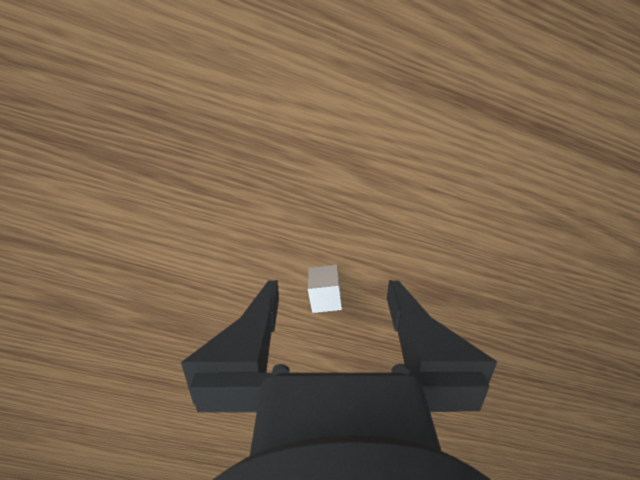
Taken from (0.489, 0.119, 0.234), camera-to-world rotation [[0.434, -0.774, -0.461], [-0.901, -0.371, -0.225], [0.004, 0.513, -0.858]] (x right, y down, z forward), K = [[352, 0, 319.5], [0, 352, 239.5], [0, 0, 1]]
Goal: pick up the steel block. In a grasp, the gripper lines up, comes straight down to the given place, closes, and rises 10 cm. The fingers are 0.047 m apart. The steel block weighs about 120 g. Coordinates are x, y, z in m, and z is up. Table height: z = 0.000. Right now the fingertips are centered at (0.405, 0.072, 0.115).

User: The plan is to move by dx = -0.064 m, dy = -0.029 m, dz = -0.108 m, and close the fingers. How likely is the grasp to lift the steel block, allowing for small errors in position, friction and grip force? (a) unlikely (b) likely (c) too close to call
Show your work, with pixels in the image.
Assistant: Open fingertips: (294, 273) and (353, 273)
Their height above the table: 0.007 m
Way in: clear.
The fingers overlap it by 0.021 m from their tips.
Width at the pads: 0.023 m
Once gripped, the pads press on it head-on.
Weight: about 120 g
Center of mass: (324, 288), 0.010 m horizontally from the middle of where it's gripped
The pads can hold that.
Answer: b
